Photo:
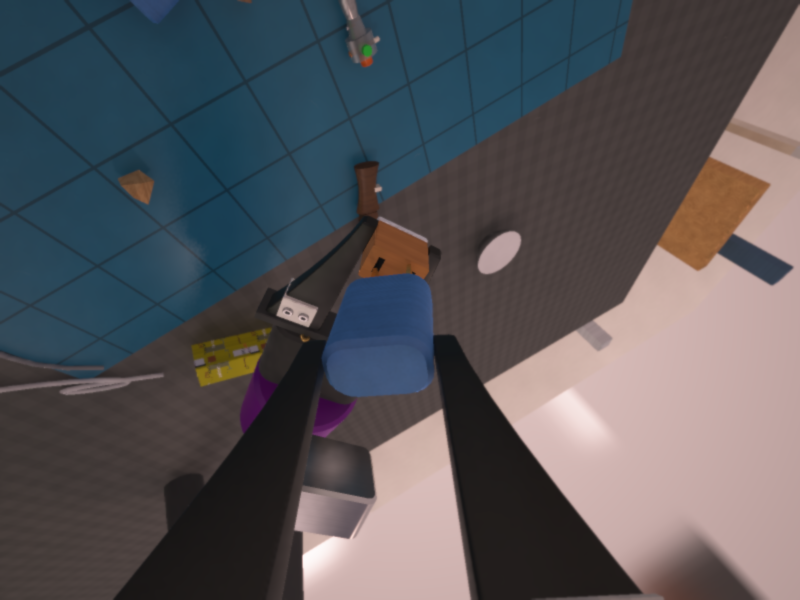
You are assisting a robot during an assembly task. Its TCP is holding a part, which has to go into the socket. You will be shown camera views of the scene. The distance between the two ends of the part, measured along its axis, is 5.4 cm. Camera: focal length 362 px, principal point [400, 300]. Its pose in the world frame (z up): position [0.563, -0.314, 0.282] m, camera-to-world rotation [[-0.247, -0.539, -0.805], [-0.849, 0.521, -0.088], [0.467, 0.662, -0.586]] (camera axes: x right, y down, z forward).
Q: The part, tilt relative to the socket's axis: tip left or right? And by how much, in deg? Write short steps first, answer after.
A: Tip at [393, 273]
50 mm back along its center line: [378, 362]
If it were straight, that would be at [385, 378]
The difference has a component of 7.3 px left
At about 3.81 px/mm, that's 7.3 / 3.81 = 1.9 mm
Its rear end leans asin(1.9 / 50) = 2° that way, so its tip points right
Final answer: right, 2 degrees

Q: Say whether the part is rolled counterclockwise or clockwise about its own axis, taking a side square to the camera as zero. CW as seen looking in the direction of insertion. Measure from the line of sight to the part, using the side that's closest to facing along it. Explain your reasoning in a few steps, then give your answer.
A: Across its tip, its midline runs from [374, 275] to [412, 271]
Square to the camera, that would run from [374, 270] to [411, 276]
So it's rolled about 17° counterclockwise
Final answer: counterclockwise

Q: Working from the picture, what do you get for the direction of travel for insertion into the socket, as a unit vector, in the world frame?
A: [-0.30, -0.42, -0.86]

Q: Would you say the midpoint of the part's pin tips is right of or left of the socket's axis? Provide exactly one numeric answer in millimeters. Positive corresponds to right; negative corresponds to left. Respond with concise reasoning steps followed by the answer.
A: Tip at [393, 273], socket at [393, 272]
Gap along the axis ≈ 0.5 mm
Pushed straight in, it lands at [393, 272]
Its miss has a component of 0.2 px left
Scale that way ≈ 2.66 px/mm
Offset = 0.2 / 2.66 = 0.1 mm
Final answer: -0.1

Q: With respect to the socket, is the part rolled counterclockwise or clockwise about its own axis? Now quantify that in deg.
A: counterclockwise, 36 degrees

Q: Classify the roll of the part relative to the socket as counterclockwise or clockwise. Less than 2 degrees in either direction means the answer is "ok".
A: counterclockwise

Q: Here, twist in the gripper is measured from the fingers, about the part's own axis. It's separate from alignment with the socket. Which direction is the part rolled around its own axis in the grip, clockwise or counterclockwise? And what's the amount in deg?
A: counterclockwise, 7 degrees

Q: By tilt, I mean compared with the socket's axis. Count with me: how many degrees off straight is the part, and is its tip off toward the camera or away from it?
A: 7 degrees, away from the camera.

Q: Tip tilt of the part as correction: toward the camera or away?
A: As correction, the tip should be tilted 7° toward the camera.

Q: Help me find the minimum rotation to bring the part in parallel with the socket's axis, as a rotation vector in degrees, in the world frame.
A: [0, -6, 3]
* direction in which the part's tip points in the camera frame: [0.06, -0.52, 0.85]
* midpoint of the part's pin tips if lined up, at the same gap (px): [393, 273]
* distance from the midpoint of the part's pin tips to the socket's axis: 0.1 mm
